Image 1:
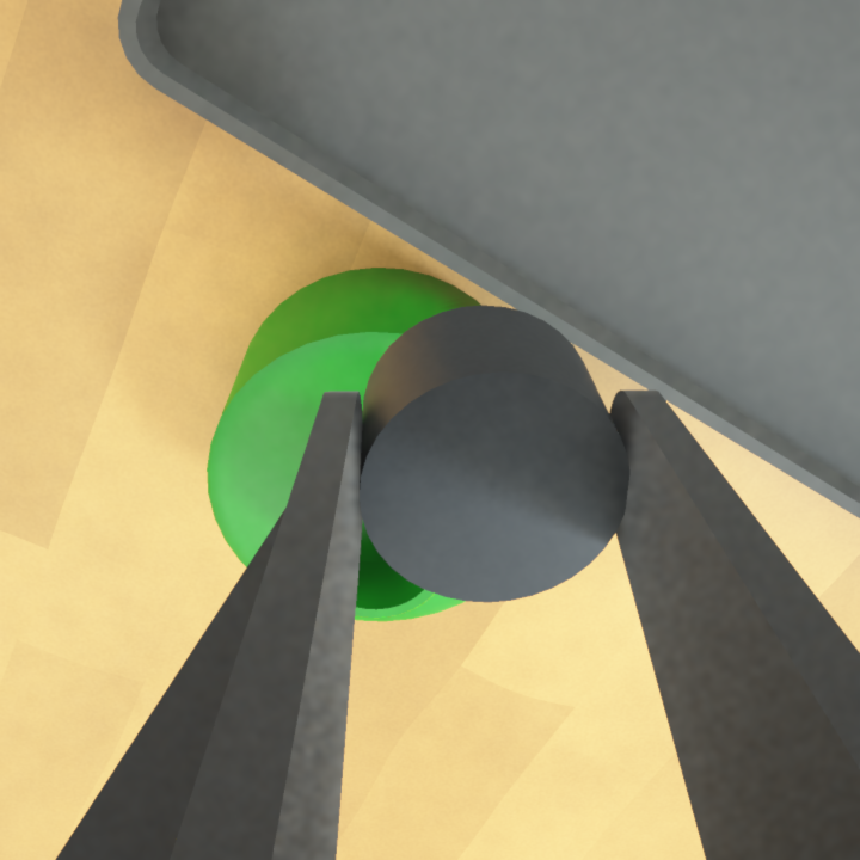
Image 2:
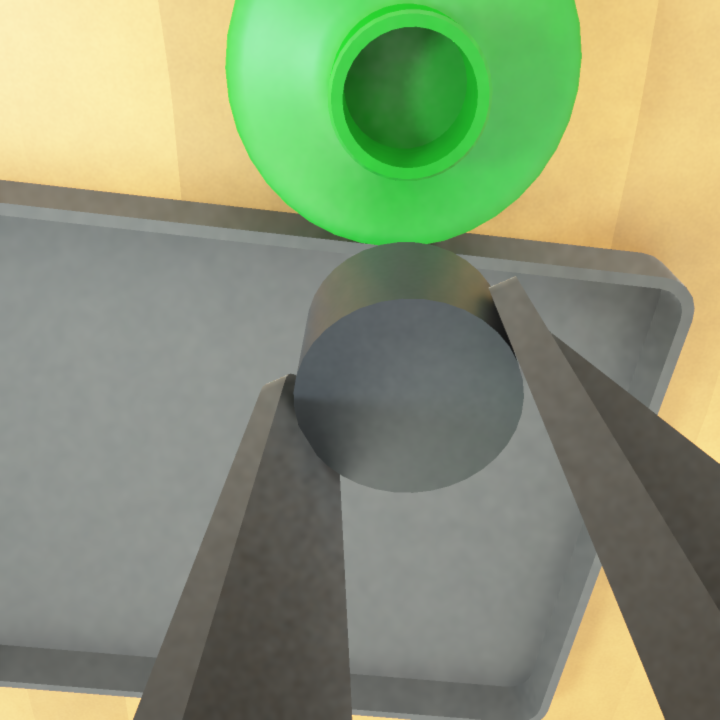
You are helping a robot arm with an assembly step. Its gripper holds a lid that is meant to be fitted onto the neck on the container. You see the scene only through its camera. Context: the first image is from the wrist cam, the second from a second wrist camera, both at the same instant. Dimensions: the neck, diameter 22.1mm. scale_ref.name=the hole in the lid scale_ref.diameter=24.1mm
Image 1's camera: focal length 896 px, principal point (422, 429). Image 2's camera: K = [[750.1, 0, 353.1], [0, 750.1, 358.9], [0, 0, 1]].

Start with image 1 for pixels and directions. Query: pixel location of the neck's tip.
(374, 560)
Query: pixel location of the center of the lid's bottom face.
(478, 413)
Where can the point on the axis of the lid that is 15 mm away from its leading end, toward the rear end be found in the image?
(491, 477)
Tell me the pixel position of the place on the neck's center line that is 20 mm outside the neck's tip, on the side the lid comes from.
(368, 657)
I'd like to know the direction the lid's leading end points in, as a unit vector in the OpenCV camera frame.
[-0.04, -0.47, 0.88]
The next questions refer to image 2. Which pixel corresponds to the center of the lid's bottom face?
(403, 333)
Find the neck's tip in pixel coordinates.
(410, 100)
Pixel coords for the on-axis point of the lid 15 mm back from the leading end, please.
(407, 387)
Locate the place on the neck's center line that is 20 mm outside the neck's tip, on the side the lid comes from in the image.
(421, 132)
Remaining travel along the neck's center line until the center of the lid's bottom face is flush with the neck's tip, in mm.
7.8 mm
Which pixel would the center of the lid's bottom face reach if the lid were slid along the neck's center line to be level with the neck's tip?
(401, 310)
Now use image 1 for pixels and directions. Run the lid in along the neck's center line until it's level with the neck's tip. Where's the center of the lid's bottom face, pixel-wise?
(473, 385)
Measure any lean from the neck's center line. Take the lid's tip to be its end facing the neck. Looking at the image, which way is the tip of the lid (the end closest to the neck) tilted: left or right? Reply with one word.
left
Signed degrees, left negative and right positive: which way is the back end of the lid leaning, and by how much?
+2°
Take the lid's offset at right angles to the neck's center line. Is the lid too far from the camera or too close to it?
Too close to the camera, by 27.5 mm.
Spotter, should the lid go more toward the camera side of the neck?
No
